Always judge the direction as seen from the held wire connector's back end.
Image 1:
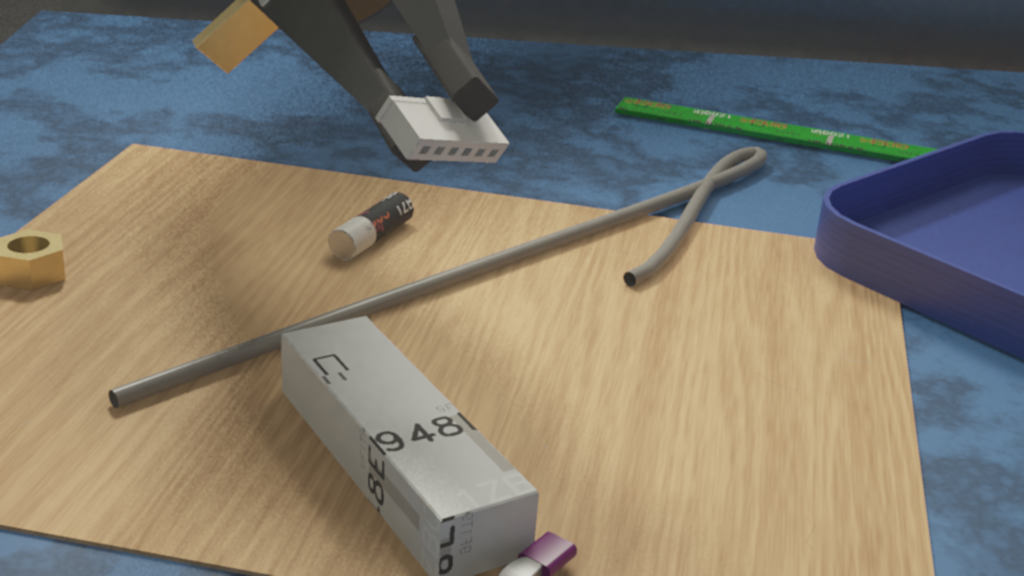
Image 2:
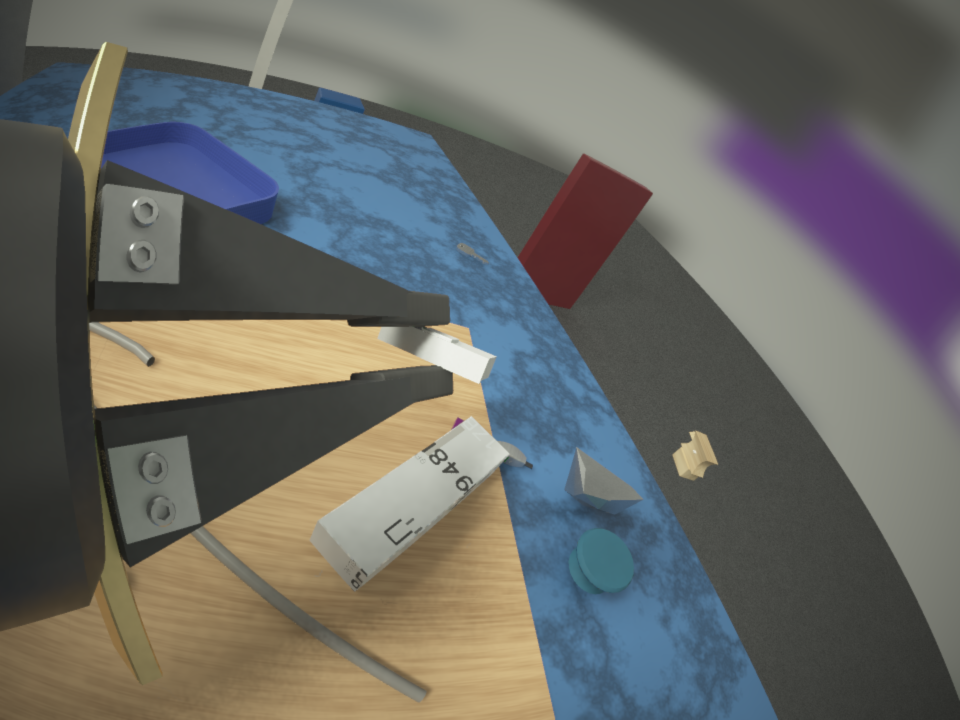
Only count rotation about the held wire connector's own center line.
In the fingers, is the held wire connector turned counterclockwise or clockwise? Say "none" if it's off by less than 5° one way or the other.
clockwise

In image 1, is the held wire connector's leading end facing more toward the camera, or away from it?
toward

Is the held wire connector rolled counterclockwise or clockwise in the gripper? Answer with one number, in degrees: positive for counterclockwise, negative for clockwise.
-25
